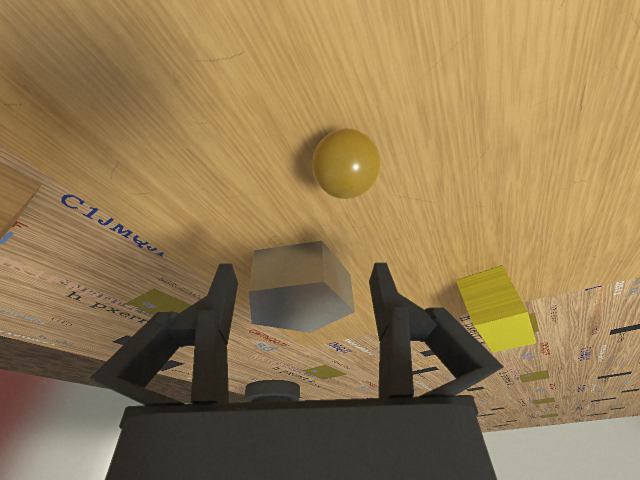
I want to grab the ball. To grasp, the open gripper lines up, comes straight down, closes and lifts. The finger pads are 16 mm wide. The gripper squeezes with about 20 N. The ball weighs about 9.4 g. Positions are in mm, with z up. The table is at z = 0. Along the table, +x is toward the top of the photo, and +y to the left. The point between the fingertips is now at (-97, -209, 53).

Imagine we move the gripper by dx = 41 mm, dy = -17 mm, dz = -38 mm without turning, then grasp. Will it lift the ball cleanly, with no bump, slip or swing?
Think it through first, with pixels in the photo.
Open fingertips: (268, 144) and (410, 146)
Their height above the table: 15 mm
Way in: clear.
The fingers overlap it by 16 mm from their tips.
Width at the pads: 30 mm
Once gripped, the pads press on it about 10° from head-on.
Weight: about 9.4 g
Center of mass: (346, 164), 8 mm horizontally from the middle of where it's gripped
The pads can hold that.
Answer: Yes.
